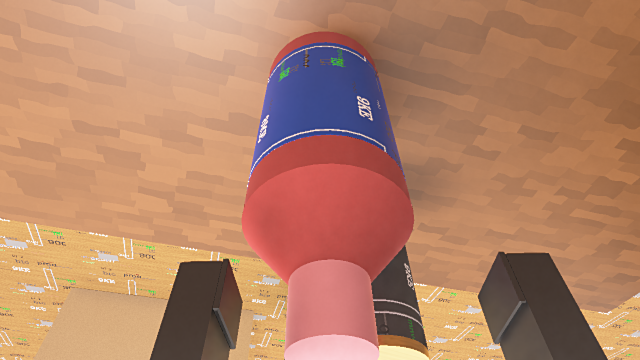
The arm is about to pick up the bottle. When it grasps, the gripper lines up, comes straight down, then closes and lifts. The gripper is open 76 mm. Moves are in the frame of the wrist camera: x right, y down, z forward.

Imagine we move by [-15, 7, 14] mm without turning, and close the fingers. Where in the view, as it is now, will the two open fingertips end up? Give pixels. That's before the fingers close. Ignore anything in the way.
[202, 289] and [424, 284]

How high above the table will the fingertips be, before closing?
138 mm

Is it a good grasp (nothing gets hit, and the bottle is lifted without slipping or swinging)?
Yes.

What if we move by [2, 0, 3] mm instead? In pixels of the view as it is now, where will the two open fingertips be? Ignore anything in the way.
[245, 278] and [488, 272]

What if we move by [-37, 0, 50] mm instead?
[178, 250] and [351, 245]

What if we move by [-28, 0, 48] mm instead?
[197, 251] and [373, 246]
